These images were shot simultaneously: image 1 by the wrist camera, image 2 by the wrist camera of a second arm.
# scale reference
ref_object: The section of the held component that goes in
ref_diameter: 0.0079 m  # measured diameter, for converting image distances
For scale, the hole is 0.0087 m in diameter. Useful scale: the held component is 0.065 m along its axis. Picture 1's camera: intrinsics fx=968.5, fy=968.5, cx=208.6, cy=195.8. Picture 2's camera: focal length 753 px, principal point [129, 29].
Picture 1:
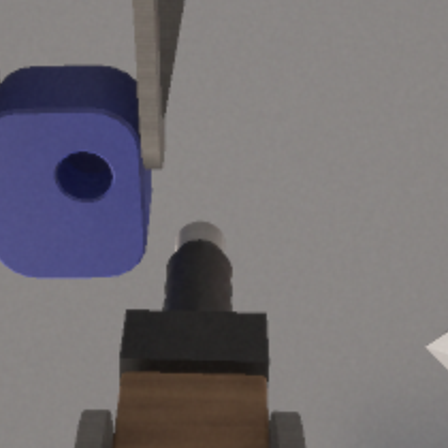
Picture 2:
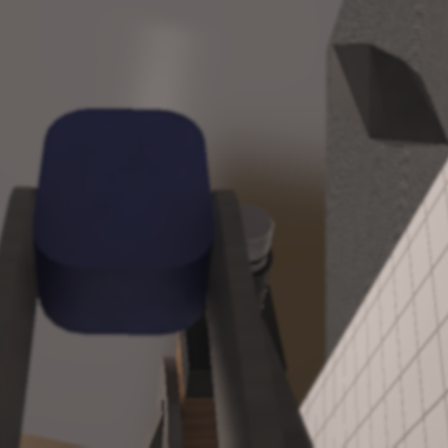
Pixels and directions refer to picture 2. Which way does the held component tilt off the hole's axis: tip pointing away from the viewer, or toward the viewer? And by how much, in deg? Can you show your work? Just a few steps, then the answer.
Tip at [249, 220]
50 mm back along its center line: [221, 382]
If it were straight, that would be at [223, 379]
The difference has a component of 3.2 px toward the viewer
At about 4.55 px/mm, that's 3.2 / 4.55 = 0.7 mm
Its rear end leans asin(0.7 / 50) = 1° that way, so its tip points away from the viewer
=> 1° away

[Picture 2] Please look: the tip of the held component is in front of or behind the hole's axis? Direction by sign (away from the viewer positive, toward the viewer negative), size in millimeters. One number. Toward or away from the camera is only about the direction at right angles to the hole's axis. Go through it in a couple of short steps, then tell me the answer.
Picture 2: tip at [249, 220], hole at [146, 269]
Picture 1: tip at [200, 240], hole at [84, 177]
Let g be the gap along the axis, d the offset away from picture 2's camera, and s the offset to the right in picture 2
s ≈ 15.9 mm
In picture 2 it looks -8.9 mm out along the axis: 0.6 g - 0.8 d + 0.09 s = -8.9
In picture 1 it looks 6.1 mm out along the axis: 0.52 g + 0.78 d - 0.35 s = 6.1
Solving: g = 1.4 mm, d = 14.0 mm
=> 14.0

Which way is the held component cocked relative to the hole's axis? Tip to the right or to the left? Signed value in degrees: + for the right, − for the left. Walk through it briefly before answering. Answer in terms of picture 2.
Tip at [249, 220]
50 mm back along its center line: [221, 382]
If it were straight, that would be at [223, 379]
The difference has a component of 2.6 px to the left
At about 4.86 px/mm, that's 2.6 / 4.86 = 0.5 mm
Its rear end leans asin(0.5 / 50) = 1° that way, so its tip points to the right
=> 1
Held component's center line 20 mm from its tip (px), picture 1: [197, 318]
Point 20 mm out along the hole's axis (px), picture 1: [68, 251]
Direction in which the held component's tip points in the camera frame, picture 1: [0.02, -0.52, 0.86]
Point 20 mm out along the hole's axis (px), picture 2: [142, 342]
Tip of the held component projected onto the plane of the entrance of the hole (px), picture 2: [250, 215]
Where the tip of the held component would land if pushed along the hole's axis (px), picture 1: [200, 235]
